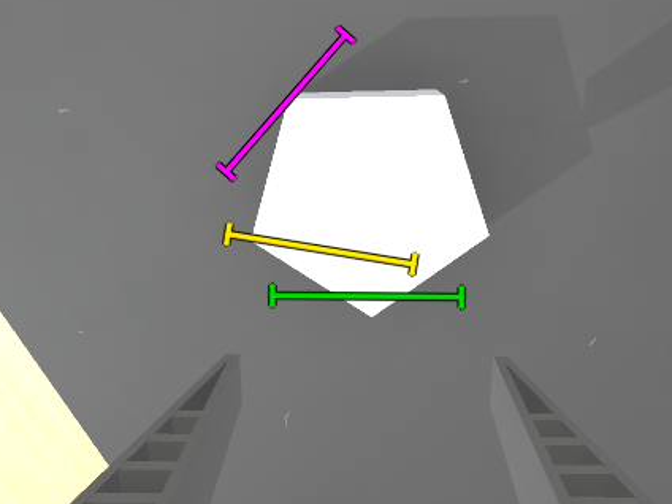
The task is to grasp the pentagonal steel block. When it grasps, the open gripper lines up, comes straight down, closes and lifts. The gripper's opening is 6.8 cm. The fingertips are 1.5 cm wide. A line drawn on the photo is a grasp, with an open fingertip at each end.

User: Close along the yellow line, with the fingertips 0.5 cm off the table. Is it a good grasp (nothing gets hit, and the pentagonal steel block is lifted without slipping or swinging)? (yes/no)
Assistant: no
